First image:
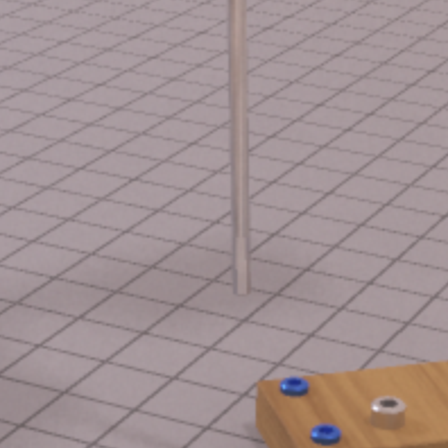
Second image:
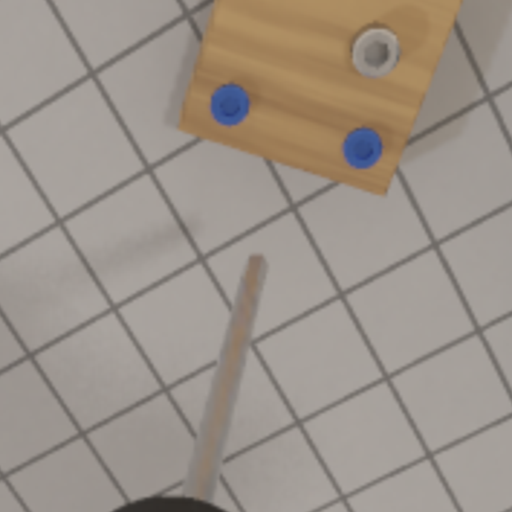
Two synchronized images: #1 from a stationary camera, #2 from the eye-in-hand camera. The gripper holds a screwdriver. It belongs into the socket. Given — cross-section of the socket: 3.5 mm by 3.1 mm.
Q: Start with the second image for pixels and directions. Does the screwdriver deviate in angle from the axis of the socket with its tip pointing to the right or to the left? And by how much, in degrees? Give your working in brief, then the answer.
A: Tip at (256, 264)
50 mm back along its center line: (215, 425)
If it were straight, that would be at (264, 444)
The difference has a component of 44.8 px to the left
At about 10.29 px/mm, that's 44.8 / 10.29 = 4.4 mm
Its rear end leans asin(4.4 / 50) = 5° that way, so its tip points to the right
Answer: 5° right
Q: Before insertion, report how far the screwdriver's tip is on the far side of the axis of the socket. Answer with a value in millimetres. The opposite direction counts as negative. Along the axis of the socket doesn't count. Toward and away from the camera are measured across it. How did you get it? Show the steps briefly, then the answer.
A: The second image: tip at (256, 264), socket at (376, 54)
The first image: tip at (241, 294), socket at (388, 403)
Let g be the gap along the axis, d the offset away from the second image's camera, and s the offset to the right in the second image
s ≈ -19.0 mm
In the second image it looks 17.3 mm out along the axis: 0.24 g + 0.95 d + 0.18 s = 17.3
In the first image it looks 16.7 mm out along the axis: 0.89 g - 0.35 d - 0.29 s = 16.7
Solving: g = 19.2 mm, d = 17.0 mm
Answer: 17.0
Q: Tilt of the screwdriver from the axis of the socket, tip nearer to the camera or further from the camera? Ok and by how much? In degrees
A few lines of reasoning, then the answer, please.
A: Tip at (256, 264)
50 mm back along its center line: (215, 425)
If it were straight, that would be at (264, 444)
The difference has a component of 26.4 px nearer to the camera
At about 9.38 px/mm, that's 26.4 / 9.38 = 2.8 mm
Its rear end leans asin(2.8 / 50) = 3° that way, so its tip points further from the camera
Answer: 3° further
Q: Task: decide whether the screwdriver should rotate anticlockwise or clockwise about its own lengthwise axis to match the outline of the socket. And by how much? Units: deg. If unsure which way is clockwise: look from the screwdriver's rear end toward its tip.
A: Hard to tell from this view: probably between 40° clockwise and 12° clockwise. I'd look again from closer, or from another side.
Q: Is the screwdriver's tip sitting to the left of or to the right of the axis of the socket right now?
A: Left
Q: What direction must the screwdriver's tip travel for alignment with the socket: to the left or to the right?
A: Right
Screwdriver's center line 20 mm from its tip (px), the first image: (239, 174)
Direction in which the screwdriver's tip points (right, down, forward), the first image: [-0.01, 0.89, 0.46]
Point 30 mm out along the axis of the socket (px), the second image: (398, 118)
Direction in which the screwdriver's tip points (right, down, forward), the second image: [0.15, -0.51, 0.85]
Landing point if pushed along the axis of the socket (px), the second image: (254, 214)
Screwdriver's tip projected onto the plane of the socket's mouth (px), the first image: (241, 398)
